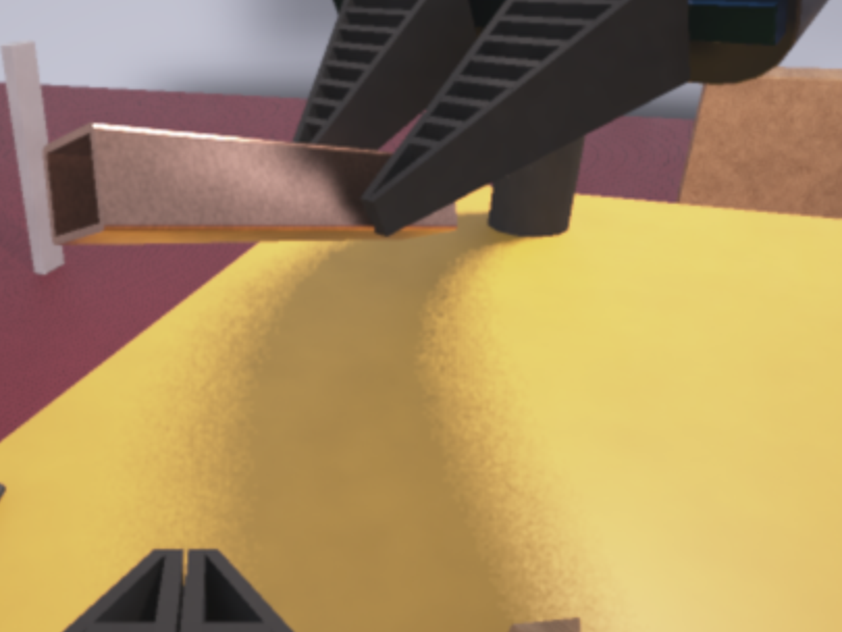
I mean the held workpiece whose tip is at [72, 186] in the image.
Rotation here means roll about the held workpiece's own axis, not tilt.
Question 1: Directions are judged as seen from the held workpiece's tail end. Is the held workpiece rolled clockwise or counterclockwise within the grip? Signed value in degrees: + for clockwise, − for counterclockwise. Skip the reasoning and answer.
22.4
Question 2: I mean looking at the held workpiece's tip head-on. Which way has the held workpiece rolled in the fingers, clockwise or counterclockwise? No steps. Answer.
counterclockwise
